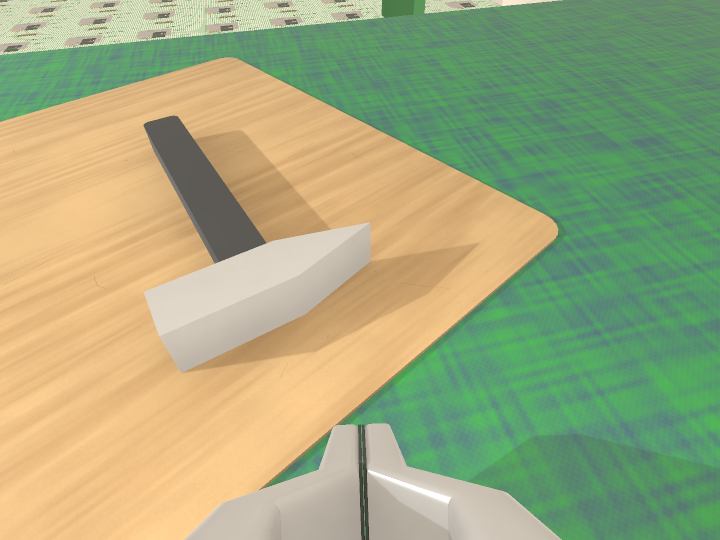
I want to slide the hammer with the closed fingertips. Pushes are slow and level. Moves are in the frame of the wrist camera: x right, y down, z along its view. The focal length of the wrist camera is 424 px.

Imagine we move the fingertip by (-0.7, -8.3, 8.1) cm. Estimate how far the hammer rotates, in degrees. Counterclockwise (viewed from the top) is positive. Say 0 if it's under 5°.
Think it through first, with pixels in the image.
The push goes from (362, 463) to (346, 207).
In the image, it goes mostly up.
The center of mass is at (248, 279). Projected to the push's height, it's at (244, 266).
The push's line passes right of the center of mass.
Pushing up, right of the center of mass, turns it counterclockwise.
Answer: 23

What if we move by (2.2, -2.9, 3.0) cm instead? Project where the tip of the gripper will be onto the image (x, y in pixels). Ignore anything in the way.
(426, 339)

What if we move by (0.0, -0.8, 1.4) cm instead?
(361, 416)

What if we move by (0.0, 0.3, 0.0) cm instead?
(361, 475)
